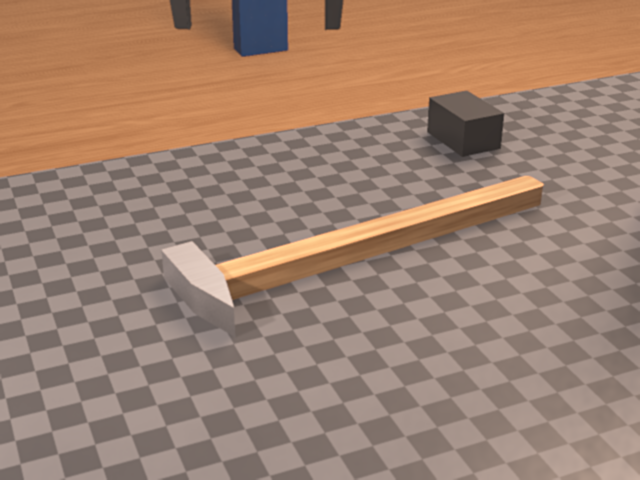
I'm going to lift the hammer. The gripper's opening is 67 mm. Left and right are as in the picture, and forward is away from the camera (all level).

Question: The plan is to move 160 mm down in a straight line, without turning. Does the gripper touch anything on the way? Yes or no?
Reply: Yes
